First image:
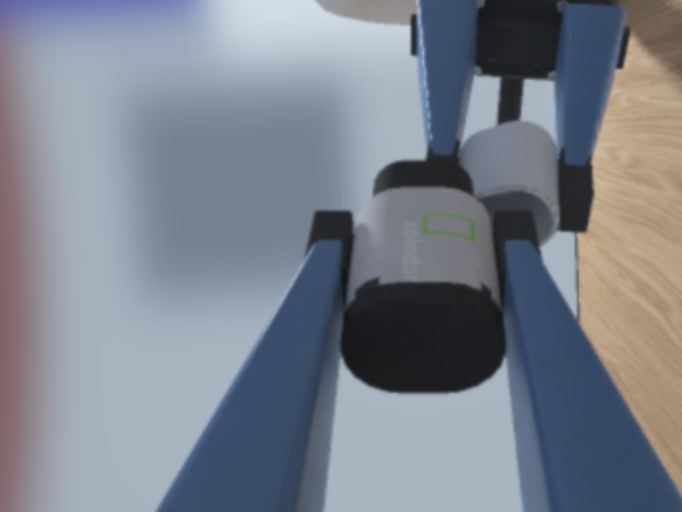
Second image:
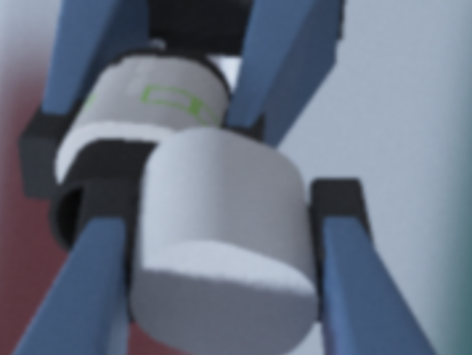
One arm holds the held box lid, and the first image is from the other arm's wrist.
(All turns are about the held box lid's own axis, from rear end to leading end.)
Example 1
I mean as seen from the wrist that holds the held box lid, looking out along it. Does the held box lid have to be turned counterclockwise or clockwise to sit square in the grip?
Counterclockwise

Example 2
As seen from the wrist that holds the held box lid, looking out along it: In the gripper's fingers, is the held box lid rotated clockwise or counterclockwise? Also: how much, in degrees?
Clockwise, 25°
